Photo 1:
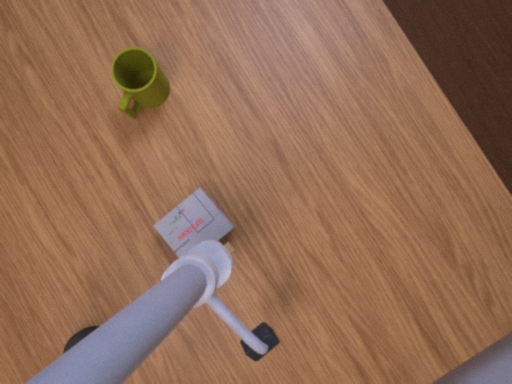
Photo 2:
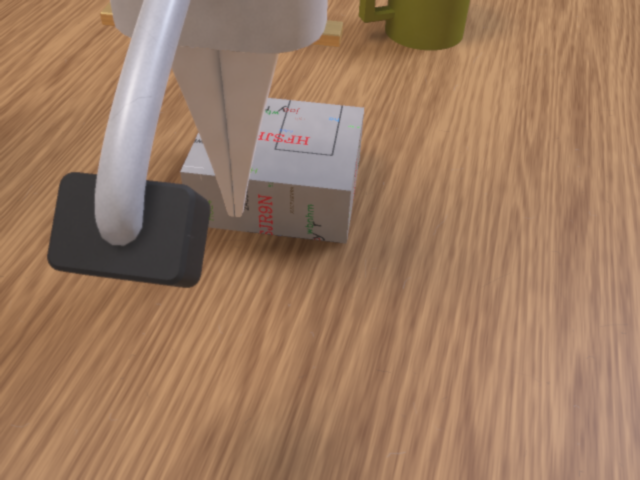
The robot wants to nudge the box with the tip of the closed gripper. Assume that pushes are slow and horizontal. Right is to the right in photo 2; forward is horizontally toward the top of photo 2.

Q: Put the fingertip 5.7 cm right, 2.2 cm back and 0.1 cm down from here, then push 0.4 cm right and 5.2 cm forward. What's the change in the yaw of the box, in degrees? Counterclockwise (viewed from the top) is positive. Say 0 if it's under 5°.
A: 13
